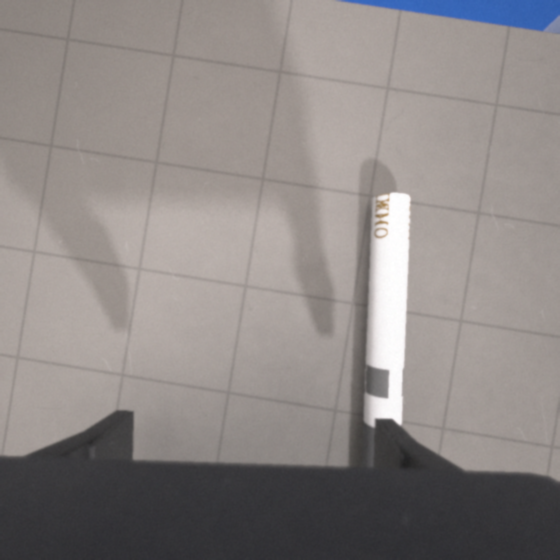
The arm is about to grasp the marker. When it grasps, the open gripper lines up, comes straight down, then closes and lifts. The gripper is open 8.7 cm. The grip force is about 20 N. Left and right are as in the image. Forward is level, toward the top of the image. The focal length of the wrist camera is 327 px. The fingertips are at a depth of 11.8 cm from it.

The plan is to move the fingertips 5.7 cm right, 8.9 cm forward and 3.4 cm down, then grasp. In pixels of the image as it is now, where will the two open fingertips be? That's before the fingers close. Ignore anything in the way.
(288, 213) and (477, 217)

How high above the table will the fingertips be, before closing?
0.3 cm

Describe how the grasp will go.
It's held firmly, and lifts cleanly.
